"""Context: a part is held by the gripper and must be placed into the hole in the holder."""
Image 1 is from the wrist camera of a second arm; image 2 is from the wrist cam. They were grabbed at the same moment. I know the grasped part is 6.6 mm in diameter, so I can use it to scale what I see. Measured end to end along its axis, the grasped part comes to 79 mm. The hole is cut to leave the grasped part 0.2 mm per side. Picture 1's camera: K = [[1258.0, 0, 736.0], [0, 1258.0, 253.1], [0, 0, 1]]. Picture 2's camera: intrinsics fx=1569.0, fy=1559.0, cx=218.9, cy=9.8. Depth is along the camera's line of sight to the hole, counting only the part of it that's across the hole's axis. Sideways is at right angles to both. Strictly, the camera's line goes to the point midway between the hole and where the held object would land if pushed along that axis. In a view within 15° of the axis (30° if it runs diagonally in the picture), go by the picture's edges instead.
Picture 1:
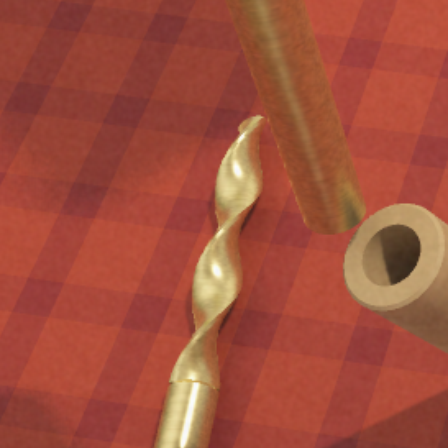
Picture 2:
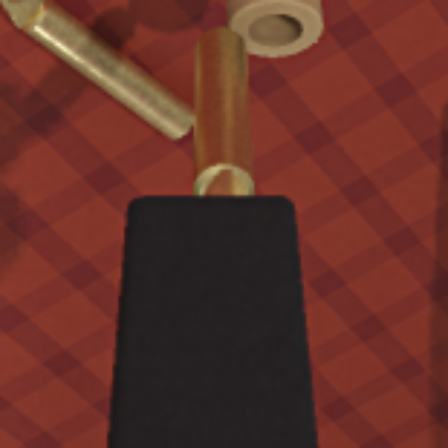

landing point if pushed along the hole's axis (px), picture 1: (349, 224)
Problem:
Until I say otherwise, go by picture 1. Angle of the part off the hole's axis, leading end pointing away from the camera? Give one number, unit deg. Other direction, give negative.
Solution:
+1.2
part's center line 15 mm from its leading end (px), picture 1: (301, 110)
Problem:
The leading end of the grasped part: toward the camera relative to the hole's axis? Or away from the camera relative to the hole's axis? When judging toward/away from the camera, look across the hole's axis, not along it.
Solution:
away
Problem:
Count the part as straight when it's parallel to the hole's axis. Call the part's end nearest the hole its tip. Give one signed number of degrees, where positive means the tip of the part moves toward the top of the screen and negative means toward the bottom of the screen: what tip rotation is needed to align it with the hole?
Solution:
27.2
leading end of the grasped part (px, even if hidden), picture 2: (221, 48)
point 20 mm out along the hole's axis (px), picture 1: (275, 179)
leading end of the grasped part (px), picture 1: (336, 216)
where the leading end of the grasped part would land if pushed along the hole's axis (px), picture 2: (220, 33)
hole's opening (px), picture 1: (391, 255)
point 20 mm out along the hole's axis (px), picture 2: (284, 162)
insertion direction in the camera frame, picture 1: [0.29, 0.35, 0.89]
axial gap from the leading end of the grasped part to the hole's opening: 2.4 mm
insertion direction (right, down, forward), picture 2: [-0.03, -0.79, 0.61]
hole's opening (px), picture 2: (275, 30)
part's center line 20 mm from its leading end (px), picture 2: (222, 124)
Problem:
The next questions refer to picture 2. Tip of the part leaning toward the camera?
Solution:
No
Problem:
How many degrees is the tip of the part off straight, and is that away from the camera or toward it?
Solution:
27.2°, away from the camera
